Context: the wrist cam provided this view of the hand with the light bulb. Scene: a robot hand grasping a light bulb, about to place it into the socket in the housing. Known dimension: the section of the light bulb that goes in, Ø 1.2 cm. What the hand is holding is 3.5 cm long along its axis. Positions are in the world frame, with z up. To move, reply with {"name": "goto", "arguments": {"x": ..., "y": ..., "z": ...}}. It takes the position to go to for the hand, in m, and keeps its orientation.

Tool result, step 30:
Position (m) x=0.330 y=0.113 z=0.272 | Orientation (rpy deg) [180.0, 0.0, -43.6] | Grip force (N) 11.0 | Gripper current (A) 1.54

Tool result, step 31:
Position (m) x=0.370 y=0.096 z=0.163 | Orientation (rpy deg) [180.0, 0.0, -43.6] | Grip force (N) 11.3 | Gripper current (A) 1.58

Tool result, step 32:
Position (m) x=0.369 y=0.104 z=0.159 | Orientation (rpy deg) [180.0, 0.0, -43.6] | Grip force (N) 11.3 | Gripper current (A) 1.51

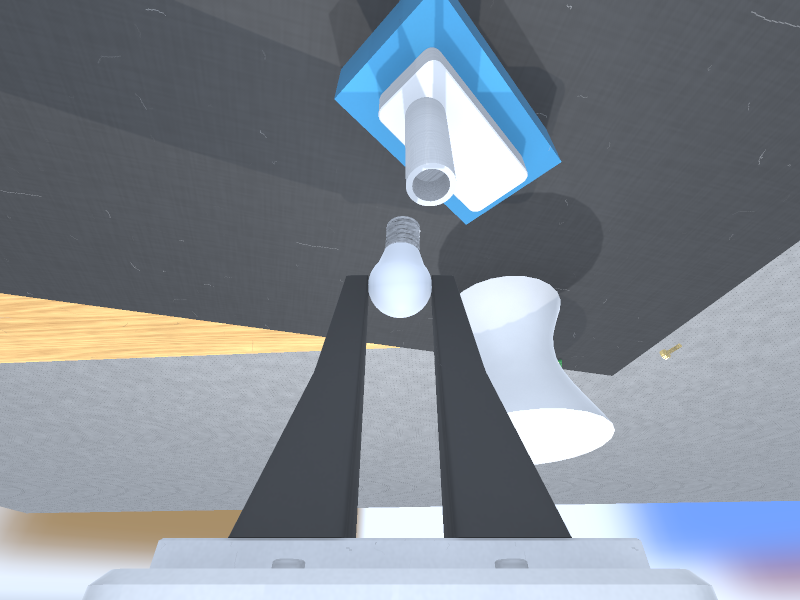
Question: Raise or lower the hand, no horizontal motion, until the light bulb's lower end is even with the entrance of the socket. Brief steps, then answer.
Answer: Now at x=0.369 y=0.104 z=0.159
Move by x=0.000 y=0.000 z=-0.008
x: 0.369 + 0.000 = 0.369
y: 0.104 + 0.000 = 0.104
z: 0.159 - 0.008 = 0.151
Answer: {"name": "goto", "arguments": {"x": 0.369, "y": 0.104, "z": 0.151}}
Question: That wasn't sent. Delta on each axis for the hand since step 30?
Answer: x=0.039 y=-0.009 z=-0.113
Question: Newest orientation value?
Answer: [180.0, 0.0, -43.6]
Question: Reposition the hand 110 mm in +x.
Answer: {"name": "goto", "arguments": {"x": 0.479, "y": 0.104, "z": 0.159}}
